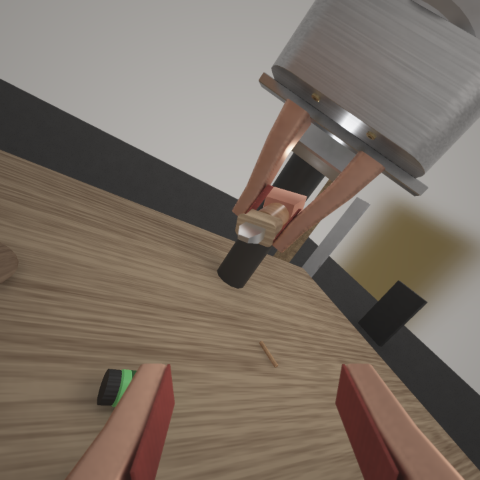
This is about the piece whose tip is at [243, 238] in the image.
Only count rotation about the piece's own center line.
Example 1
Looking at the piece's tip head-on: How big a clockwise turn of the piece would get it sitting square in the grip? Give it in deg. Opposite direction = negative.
21
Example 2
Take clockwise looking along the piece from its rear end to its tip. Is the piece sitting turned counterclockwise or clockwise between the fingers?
Clockwise
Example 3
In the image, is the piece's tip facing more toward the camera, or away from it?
Toward
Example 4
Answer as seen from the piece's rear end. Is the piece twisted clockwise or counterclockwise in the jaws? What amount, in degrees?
21 degrees clockwise
